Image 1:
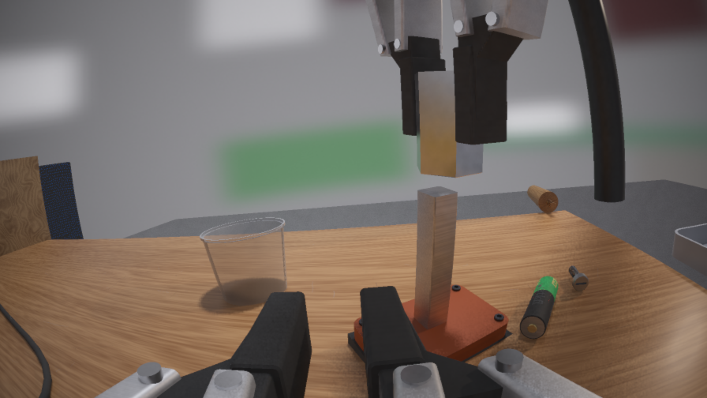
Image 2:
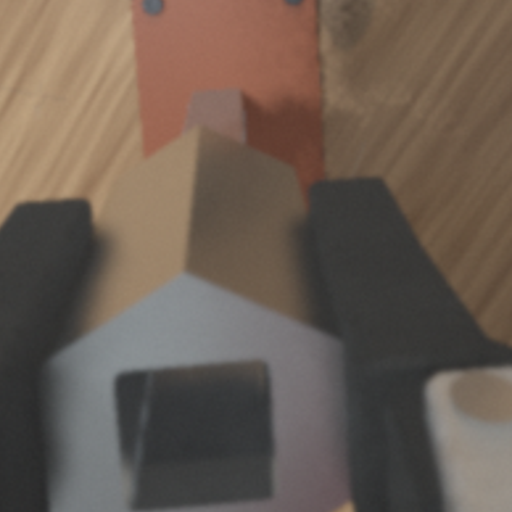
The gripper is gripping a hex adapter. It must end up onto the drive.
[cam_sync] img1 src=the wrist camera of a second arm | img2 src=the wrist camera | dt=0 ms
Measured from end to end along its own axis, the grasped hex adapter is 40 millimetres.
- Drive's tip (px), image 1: (437, 191)
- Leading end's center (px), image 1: (448, 169)
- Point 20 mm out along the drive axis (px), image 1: (438, 143)
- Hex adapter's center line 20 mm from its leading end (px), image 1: (448, 121)
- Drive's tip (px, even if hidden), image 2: (209, 232)
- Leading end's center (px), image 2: (207, 223)
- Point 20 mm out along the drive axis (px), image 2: (203, 303)
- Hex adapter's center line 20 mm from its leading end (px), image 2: (203, 302)
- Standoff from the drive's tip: 8.8 mm
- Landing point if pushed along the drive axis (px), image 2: (209, 198)
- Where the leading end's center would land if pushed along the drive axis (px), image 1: (448, 189)
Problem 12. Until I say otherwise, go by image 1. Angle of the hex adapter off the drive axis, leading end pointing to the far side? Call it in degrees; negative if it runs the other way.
1
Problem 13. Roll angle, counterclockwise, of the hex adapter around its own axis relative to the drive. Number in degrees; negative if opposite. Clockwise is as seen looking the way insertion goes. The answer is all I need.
0
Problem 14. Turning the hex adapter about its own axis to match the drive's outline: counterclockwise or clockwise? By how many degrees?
0 degrees
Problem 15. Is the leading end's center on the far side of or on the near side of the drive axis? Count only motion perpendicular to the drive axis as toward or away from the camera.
Far side
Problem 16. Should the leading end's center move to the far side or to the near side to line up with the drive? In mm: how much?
Near side, 3.2 mm
